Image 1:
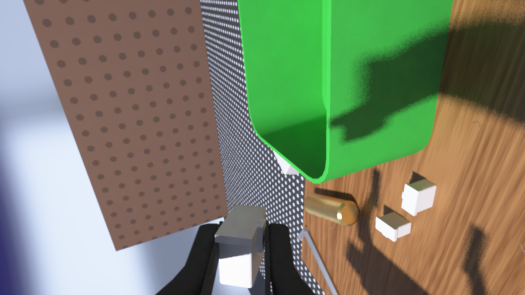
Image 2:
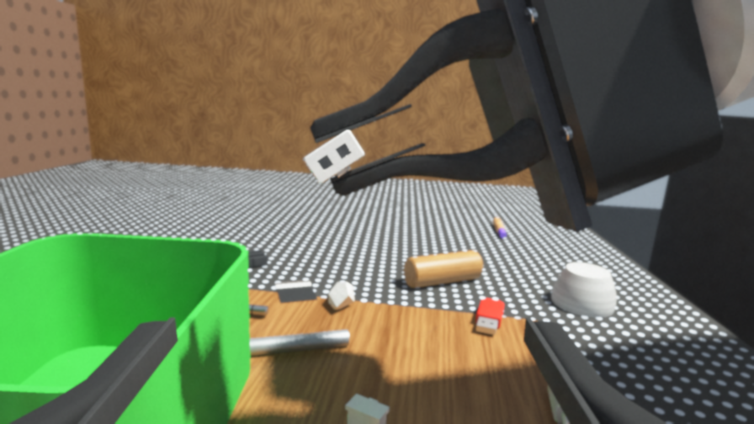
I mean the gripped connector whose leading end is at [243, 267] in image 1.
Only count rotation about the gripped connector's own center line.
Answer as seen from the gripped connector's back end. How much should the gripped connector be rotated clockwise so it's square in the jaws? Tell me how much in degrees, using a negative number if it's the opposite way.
-12
